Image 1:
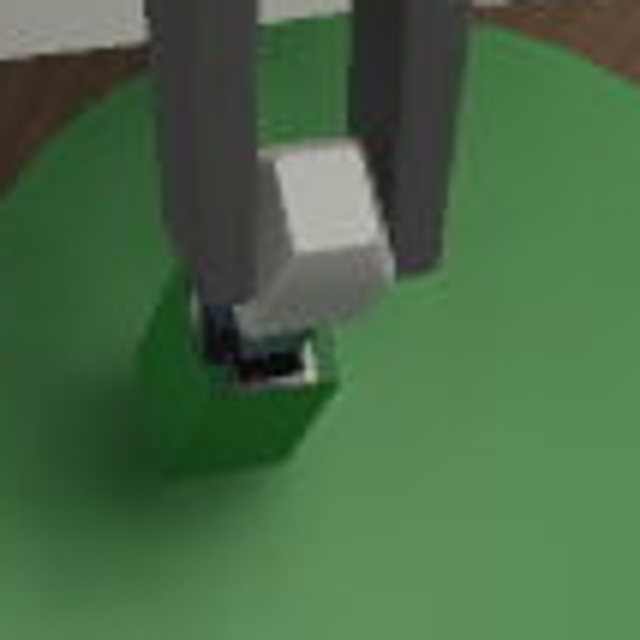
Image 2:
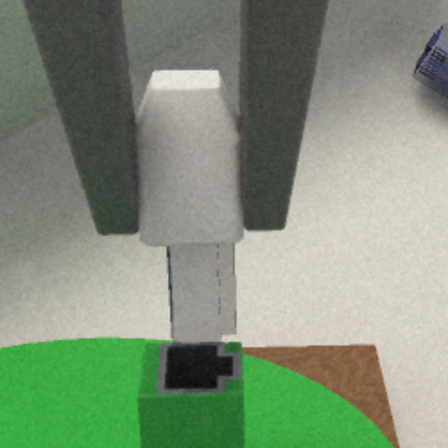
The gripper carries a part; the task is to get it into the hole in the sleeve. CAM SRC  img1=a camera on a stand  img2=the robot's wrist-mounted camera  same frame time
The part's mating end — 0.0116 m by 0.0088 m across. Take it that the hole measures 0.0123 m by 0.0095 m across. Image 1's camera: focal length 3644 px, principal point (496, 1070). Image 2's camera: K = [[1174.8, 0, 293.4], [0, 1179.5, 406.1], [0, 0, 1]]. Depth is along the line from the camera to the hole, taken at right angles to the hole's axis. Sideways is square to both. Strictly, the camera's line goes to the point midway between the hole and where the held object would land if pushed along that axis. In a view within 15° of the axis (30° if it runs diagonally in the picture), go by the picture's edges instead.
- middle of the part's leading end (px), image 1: (261, 299)
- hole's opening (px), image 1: (260, 321)
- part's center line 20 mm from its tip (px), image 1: (298, 243)
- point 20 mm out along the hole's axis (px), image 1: (294, 260)
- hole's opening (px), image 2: (191, 367)
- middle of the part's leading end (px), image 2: (196, 329)
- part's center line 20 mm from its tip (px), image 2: (190, 190)
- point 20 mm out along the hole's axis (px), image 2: (185, 235)
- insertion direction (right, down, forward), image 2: [0.00, 0.85, 0.52]
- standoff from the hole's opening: 6.3 mm
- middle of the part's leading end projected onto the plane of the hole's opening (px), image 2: (198, 368)
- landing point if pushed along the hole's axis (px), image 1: (250, 317)

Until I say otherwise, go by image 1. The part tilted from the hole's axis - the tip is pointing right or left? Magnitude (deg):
1.3 deg left

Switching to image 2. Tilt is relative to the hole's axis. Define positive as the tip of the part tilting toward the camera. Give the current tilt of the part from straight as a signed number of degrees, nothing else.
2.0

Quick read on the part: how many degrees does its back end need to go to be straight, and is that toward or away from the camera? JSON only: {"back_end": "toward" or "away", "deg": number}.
{"back_end": "toward", "deg": 2.0}
